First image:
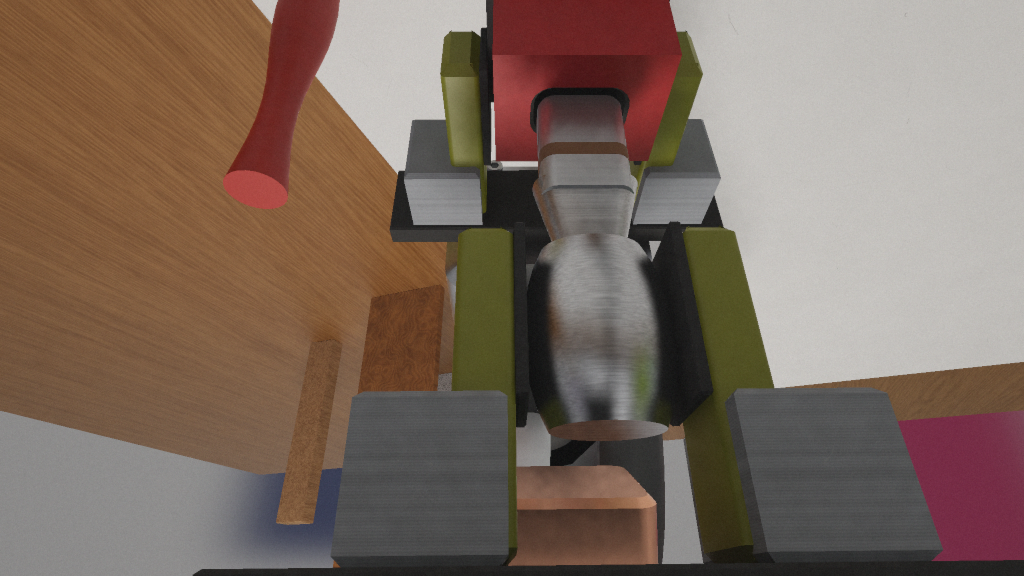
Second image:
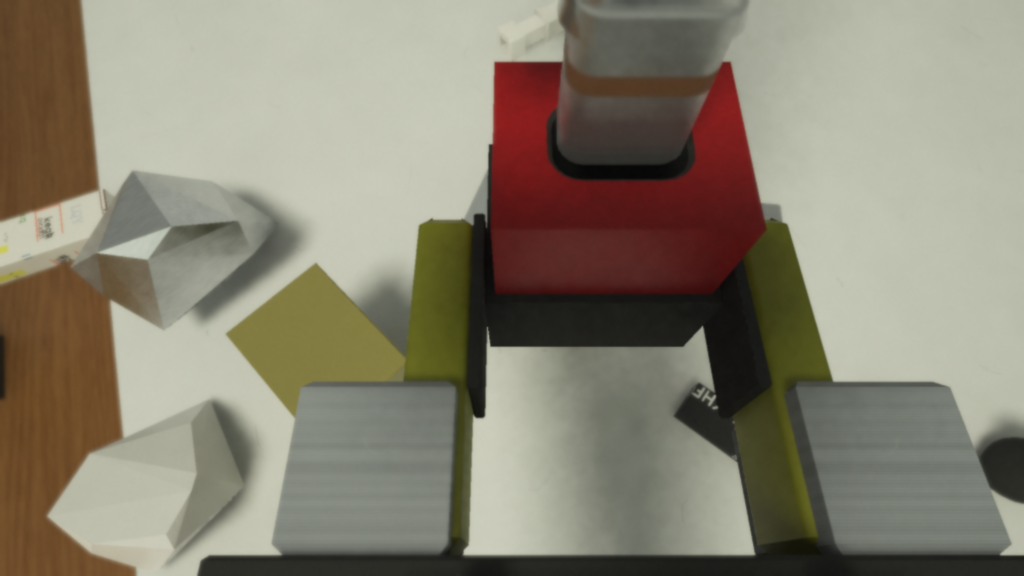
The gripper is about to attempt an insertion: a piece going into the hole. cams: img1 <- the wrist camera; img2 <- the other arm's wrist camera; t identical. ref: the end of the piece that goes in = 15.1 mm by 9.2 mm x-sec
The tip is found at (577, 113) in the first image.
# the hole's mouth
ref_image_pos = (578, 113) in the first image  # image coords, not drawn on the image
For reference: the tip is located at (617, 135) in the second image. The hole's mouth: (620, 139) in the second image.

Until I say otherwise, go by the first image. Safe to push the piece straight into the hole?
Yes. It's lined up and straight, so slide it straight in.
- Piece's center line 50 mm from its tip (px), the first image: (602, 370)
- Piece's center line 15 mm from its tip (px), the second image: (645, 33)
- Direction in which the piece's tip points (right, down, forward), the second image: [0.00, 0.40, 0.92]
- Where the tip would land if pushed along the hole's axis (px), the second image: (617, 137)
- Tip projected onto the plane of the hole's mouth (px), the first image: (577, 112)

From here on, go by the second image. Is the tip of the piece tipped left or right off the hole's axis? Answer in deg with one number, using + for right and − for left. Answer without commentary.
-0.1
